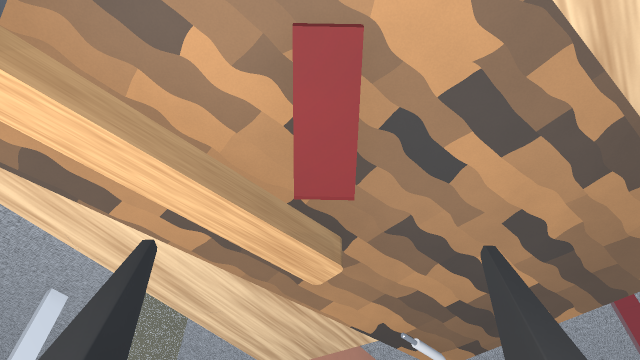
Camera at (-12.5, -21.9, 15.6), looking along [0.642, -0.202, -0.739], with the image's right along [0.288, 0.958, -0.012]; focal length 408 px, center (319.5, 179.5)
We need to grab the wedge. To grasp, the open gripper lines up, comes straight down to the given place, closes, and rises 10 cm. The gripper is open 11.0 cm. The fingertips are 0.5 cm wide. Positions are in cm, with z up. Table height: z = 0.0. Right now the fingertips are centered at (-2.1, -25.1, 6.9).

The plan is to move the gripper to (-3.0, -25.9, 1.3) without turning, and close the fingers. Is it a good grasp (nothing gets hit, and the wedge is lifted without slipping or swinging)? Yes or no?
Yes
